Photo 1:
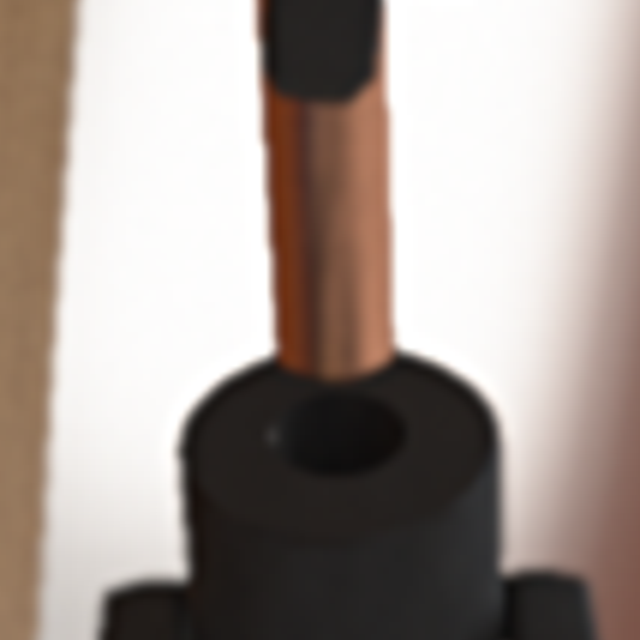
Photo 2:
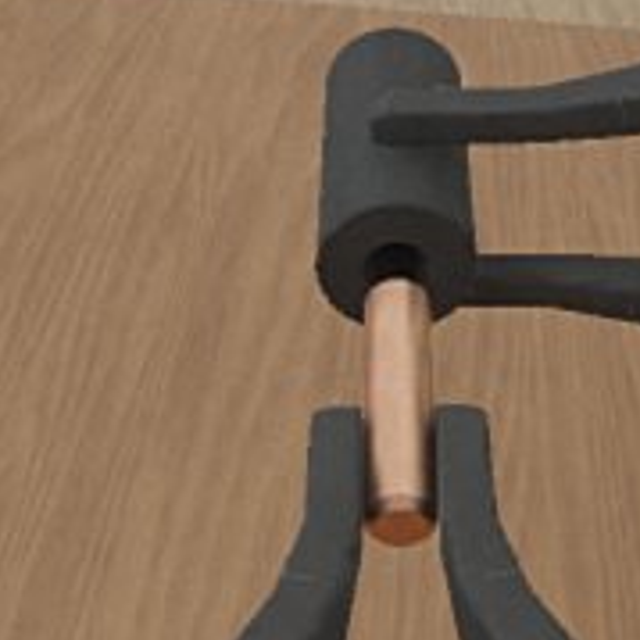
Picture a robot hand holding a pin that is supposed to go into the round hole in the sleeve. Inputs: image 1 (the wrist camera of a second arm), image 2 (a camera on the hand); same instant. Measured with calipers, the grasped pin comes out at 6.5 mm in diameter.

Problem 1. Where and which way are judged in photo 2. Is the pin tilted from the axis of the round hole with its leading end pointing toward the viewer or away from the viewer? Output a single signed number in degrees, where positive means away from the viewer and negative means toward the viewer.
0.0
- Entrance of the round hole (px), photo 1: [338, 433]
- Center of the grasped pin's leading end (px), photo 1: [335, 351]
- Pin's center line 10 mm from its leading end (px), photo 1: [328, 185]
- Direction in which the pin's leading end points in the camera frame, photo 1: [0.04, 0.90, 0.44]
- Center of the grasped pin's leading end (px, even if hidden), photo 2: [397, 300]
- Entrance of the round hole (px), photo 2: [396, 269]
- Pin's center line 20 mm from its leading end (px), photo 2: [399, 431]
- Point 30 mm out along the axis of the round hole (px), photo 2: [399, 466]
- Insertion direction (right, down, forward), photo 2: [0.01, -0.42, 0.91]
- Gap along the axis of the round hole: 5.3 mm
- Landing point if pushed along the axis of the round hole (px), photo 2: [396, 269]
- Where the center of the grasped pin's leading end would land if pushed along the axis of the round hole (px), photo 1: [338, 433]
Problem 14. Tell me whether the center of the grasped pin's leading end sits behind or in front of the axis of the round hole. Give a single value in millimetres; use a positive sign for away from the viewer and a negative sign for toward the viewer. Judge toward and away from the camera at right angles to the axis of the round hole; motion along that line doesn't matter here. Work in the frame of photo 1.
0.0
